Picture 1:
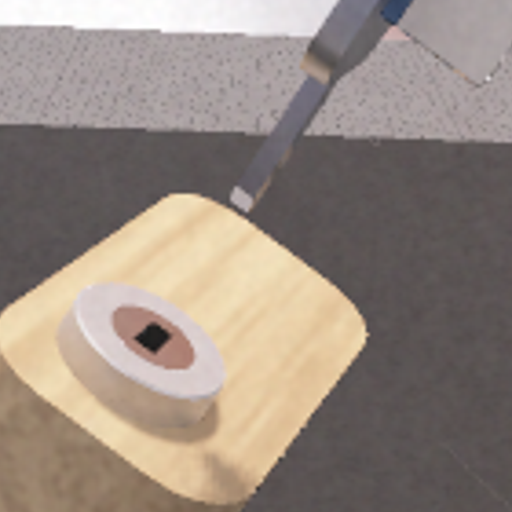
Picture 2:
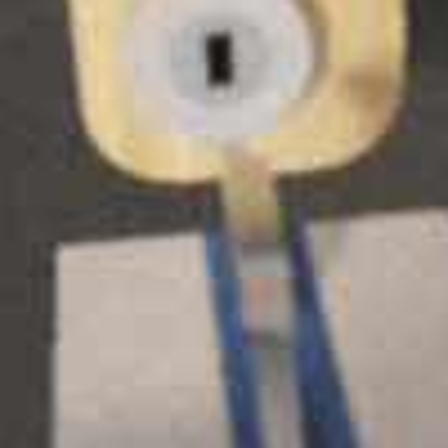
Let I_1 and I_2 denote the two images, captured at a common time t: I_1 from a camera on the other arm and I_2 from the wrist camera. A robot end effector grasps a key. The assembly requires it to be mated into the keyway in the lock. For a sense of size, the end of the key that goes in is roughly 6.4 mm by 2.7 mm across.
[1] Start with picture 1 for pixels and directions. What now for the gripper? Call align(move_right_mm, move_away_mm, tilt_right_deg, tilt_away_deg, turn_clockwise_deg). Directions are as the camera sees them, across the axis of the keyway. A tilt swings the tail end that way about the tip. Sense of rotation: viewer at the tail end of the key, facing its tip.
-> align(0.2, 0.0, 0, 0, 0)
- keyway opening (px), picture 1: (153, 337)
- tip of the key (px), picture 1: (240, 204)
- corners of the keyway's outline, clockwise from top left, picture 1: (132, 338), (153, 320), (173, 336), (153, 354)
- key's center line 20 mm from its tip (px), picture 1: (324, 76)
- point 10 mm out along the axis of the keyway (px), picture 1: (191, 280)
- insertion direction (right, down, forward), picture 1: [-0.55, 0.75, 0.37]
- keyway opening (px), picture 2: (219, 60)
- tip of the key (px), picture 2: (232, 146)
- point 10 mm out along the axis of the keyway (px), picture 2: (225, 96)
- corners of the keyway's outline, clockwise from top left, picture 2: (202, 33), (232, 31), (235, 86), (207, 88)
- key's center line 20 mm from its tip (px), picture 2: (248, 243)
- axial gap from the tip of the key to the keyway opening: 22.5 mm
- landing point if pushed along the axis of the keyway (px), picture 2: (217, 60)
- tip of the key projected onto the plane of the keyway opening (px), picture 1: (152, 336)

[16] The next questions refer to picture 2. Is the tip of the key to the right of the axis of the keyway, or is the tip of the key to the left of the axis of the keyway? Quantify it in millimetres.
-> 0.2 mm left
